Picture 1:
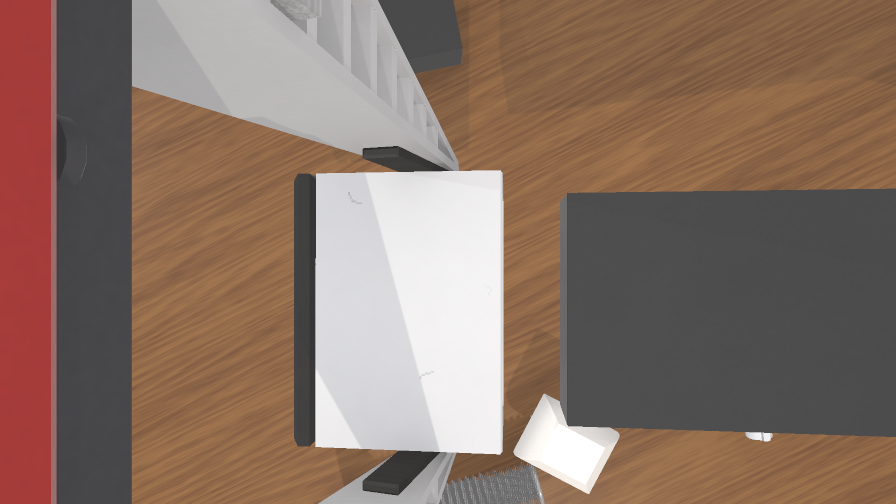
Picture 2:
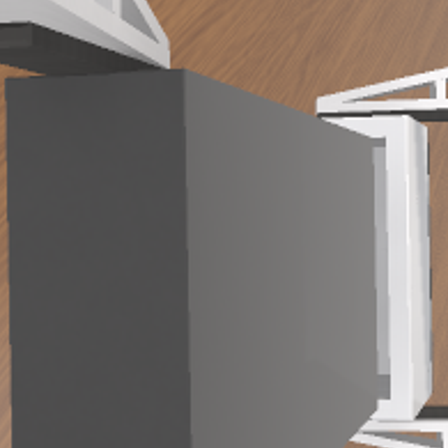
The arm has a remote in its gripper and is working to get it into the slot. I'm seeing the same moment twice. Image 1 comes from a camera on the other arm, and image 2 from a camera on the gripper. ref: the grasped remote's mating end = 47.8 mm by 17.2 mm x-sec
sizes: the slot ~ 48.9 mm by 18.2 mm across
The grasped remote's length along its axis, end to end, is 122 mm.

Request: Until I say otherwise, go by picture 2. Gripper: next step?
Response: It's lined up and straight, so slide it straight in.
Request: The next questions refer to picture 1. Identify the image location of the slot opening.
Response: (503, 306)
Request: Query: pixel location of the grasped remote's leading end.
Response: (563, 306)
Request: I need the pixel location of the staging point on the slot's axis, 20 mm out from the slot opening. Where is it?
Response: (595, 307)
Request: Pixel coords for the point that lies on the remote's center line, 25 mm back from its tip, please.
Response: (681, 307)
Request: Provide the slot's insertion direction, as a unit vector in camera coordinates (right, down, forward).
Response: [-0.99, 0.00, 0.12]
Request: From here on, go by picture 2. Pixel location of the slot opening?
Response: (339, 268)
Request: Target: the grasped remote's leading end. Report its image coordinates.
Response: (327, 273)
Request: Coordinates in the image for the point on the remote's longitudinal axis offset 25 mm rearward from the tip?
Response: (301, 280)
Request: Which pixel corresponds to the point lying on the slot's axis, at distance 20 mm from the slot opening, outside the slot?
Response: (321, 273)
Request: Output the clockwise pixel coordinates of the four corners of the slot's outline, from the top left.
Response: (289, 140), (385, 137), (390, 399), (294, 397)
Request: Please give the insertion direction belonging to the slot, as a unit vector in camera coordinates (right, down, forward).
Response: [0.29, -0.01, 0.96]
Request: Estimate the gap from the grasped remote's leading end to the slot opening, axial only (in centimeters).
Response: 1.32
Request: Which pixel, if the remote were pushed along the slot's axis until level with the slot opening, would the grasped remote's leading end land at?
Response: (339, 270)
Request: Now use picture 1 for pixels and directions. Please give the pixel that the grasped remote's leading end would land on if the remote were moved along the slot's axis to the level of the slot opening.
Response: (503, 305)
